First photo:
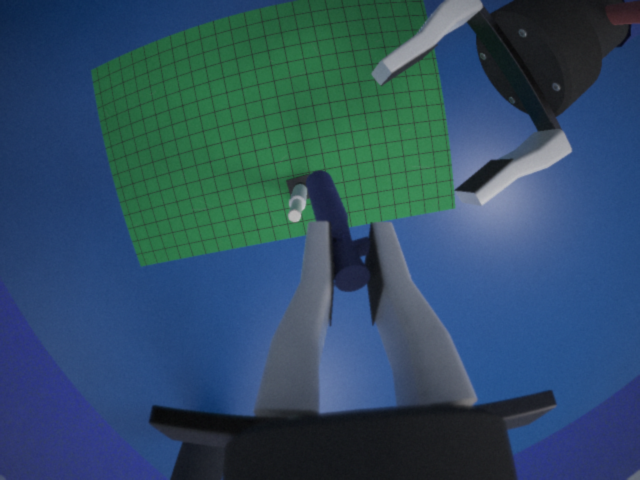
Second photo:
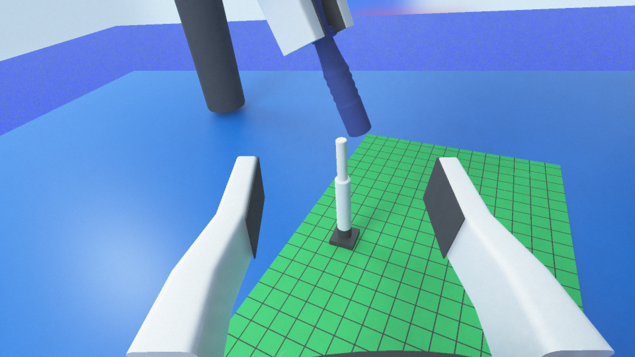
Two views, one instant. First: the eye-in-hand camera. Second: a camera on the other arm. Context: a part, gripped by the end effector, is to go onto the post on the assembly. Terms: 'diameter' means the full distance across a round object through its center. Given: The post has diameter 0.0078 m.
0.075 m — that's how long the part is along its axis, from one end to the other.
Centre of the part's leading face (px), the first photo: [319, 182]
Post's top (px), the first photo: [294, 216]
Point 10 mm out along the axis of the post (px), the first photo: [293, 220]
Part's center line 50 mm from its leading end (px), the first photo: [338, 237]
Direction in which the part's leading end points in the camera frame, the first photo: [-0.16, -0.61, 0.78]
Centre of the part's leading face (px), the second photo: [359, 130]
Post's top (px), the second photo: [341, 139]
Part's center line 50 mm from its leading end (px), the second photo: [326, 48]
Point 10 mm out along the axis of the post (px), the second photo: [340, 126]
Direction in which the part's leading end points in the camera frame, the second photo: [0.41, 0.78, 0.48]
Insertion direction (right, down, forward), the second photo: [0.08, 0.80, 0.59]
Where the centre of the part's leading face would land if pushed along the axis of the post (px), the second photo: [359, 159]
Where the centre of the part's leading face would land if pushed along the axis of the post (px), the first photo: [318, 176]
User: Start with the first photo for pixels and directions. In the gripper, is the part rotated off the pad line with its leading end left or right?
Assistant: Left
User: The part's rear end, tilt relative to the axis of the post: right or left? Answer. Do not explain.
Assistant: Right
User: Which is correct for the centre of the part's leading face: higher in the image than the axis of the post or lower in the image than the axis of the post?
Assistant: Higher
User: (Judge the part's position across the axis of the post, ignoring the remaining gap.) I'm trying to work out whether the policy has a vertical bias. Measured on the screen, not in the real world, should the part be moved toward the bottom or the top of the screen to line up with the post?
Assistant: Bottom
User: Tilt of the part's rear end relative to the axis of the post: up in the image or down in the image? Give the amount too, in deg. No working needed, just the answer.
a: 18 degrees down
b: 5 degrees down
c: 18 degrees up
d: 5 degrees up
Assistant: a
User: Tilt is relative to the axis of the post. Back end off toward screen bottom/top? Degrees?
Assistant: Toward screen bottom, 18°
